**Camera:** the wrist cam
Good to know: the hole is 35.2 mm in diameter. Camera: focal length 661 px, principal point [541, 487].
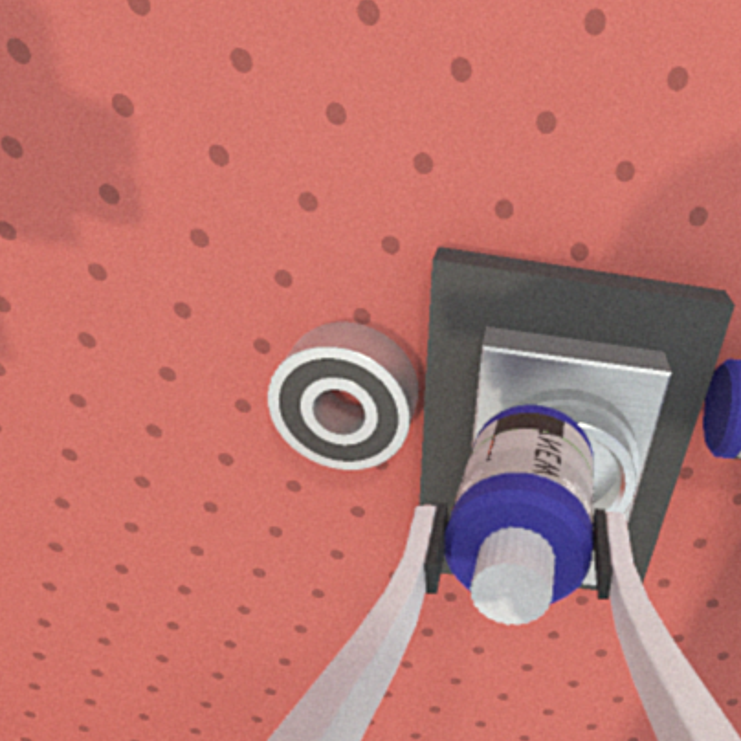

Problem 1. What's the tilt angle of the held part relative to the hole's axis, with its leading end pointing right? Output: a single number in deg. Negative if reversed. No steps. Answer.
3.9

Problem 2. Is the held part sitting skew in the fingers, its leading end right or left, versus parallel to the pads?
Right

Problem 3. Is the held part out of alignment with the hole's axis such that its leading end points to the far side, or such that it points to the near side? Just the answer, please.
Far side

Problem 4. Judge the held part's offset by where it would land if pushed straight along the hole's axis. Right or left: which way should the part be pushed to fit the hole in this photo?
It should be pushed to the right.

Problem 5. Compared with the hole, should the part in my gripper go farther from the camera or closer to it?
It should go farther from the camera.

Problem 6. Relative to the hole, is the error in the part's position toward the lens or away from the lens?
Toward the lens
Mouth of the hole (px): [564, 485]
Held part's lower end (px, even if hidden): [533, 455]
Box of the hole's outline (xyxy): [507, 437, 621, 529]
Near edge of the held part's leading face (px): [532, 408]
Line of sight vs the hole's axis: 35.7°
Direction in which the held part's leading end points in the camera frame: [0.07, -0.54, 0.84]
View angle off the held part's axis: 30.1°
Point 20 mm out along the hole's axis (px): [566, 526]
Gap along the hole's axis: 11.8 mm
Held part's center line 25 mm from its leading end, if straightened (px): [532, 511]
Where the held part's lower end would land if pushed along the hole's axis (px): [533, 433]
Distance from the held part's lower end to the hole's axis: 20.9 mm
